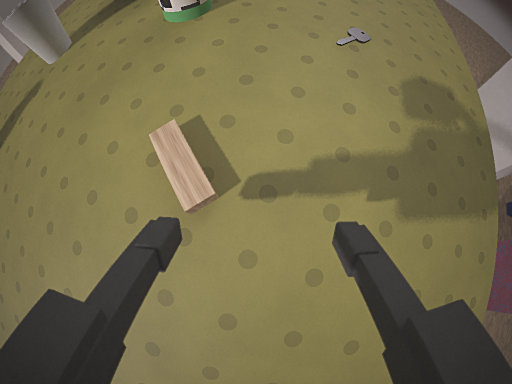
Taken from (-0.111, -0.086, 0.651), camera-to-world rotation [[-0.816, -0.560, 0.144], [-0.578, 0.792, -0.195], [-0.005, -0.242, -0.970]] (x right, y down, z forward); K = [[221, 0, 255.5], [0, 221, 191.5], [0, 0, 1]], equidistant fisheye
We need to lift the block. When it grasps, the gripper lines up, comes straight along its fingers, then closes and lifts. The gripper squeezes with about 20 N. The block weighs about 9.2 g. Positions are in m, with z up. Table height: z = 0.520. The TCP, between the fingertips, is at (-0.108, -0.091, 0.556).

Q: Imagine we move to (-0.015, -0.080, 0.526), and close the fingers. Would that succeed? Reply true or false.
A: false
